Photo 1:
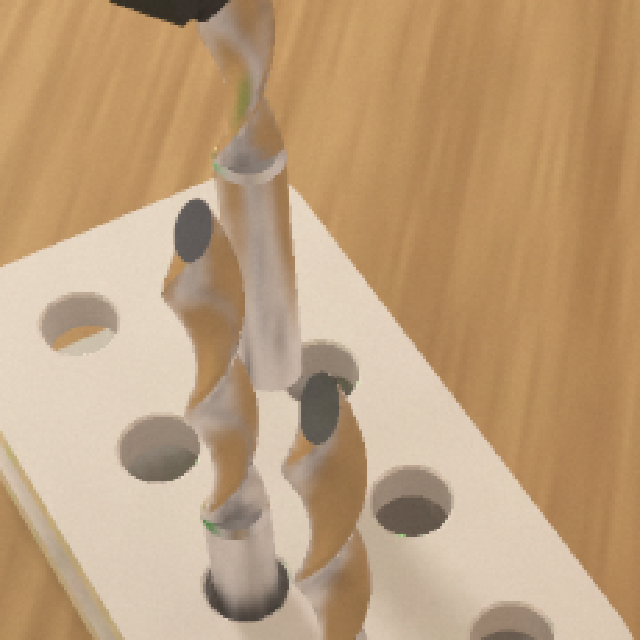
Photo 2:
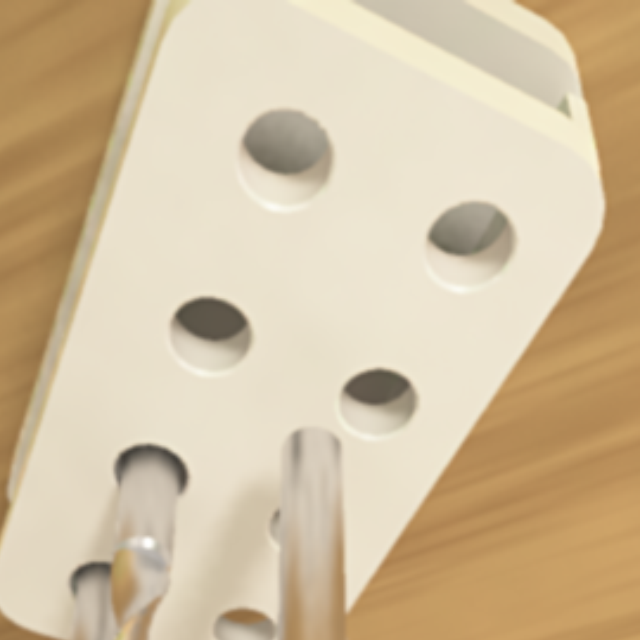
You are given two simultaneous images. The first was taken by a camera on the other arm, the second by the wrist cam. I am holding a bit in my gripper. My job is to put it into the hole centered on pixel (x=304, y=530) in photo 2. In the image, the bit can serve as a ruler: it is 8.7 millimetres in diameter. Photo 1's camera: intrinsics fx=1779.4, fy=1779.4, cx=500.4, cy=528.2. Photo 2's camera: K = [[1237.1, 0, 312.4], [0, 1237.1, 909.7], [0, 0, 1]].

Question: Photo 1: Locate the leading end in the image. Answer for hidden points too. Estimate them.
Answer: [272, 370]
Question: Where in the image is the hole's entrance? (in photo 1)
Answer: [411, 500]
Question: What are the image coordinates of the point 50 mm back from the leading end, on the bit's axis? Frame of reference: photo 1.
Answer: [243, 105]
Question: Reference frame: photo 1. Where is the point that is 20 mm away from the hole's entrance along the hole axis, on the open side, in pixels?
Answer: [411, 416]
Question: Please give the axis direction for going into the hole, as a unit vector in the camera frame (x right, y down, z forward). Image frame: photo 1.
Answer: [-0.04, 0.53, 0.84]
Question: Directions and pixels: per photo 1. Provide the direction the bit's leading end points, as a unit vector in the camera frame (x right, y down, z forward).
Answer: [-0.04, 0.53, 0.84]
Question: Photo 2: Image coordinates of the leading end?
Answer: [312, 448]
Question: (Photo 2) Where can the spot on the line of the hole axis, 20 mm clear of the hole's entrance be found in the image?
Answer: [303, 622]
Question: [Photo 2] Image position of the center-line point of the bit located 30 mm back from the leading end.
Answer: [312, 605]
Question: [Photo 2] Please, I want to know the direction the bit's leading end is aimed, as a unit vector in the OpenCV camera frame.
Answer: [0.00, -0.86, 0.51]
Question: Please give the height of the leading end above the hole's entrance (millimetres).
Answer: 10.3 mm
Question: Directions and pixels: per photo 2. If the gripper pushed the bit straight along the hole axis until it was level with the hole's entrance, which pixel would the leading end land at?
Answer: [312, 400]
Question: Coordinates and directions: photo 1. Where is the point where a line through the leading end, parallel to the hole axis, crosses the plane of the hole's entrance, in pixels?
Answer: [276, 414]
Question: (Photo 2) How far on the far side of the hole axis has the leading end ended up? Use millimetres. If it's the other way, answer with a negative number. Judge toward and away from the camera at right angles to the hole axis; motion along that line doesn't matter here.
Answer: -24.3
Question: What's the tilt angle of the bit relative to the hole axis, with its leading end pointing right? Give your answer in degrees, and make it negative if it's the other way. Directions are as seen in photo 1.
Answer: 0
